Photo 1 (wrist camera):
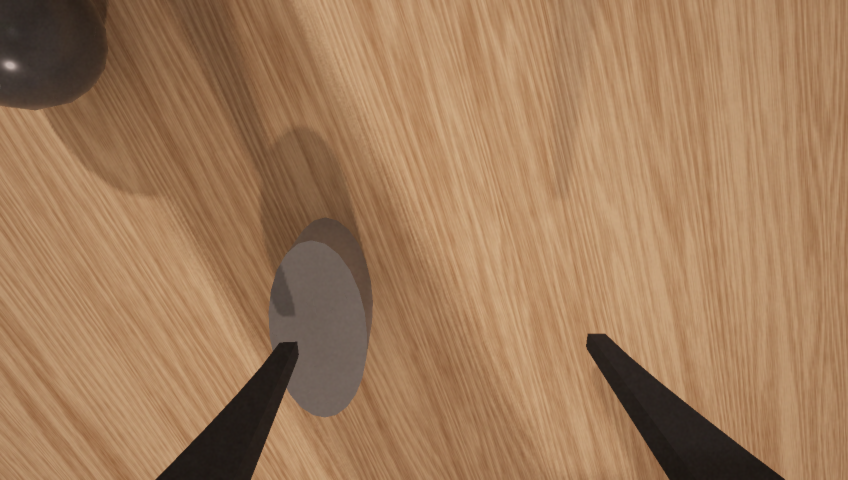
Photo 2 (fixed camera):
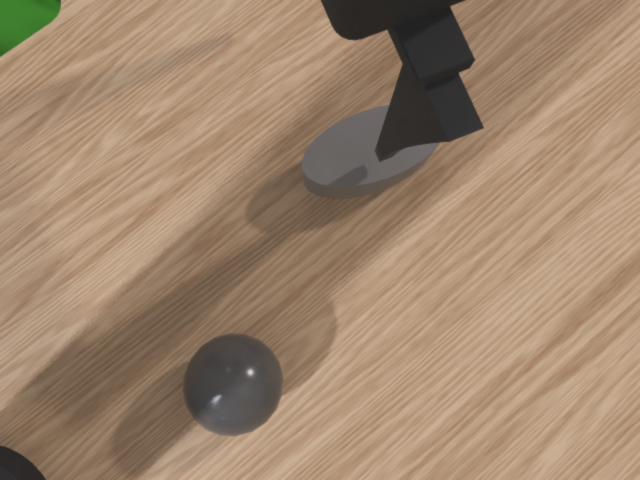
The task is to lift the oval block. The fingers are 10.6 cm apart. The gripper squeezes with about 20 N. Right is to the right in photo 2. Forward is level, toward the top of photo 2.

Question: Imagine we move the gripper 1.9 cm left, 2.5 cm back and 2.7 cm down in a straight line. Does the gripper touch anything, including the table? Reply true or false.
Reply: true
